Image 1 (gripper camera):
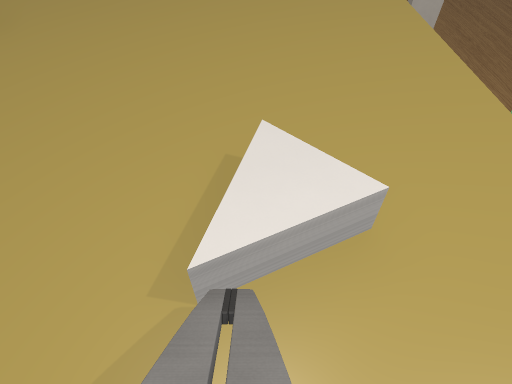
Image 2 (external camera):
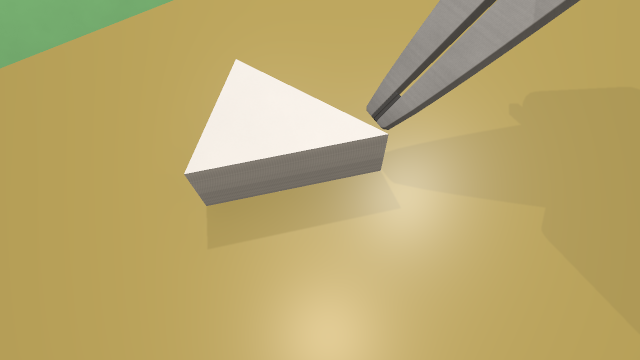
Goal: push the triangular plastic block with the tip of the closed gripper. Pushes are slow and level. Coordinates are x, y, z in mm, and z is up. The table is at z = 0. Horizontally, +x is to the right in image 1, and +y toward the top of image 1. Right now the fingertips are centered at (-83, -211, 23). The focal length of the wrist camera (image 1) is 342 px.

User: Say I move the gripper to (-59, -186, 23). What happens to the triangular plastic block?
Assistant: It slides along with almost no turn.
